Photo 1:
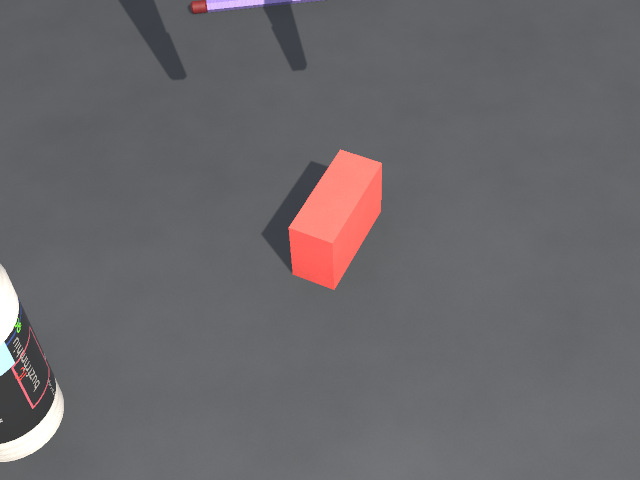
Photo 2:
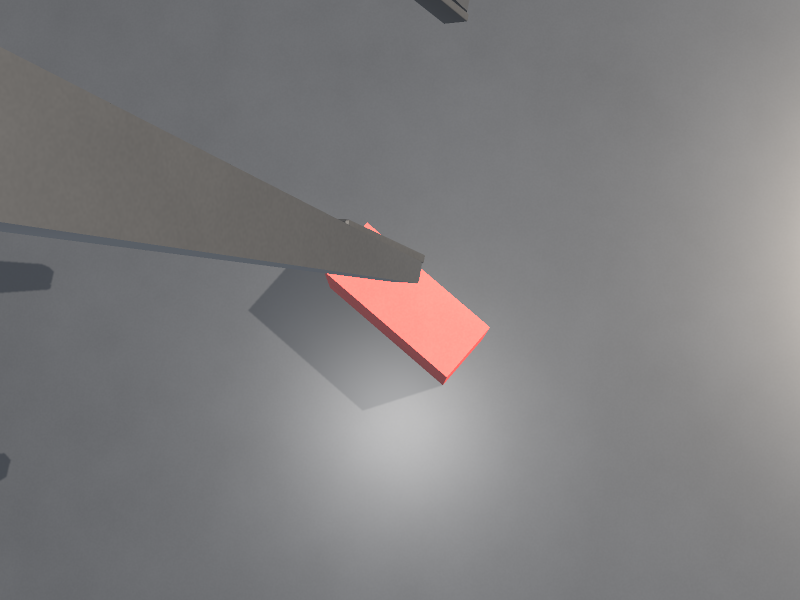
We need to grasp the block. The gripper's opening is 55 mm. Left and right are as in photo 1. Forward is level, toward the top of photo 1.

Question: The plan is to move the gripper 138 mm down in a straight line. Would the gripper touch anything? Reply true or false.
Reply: true
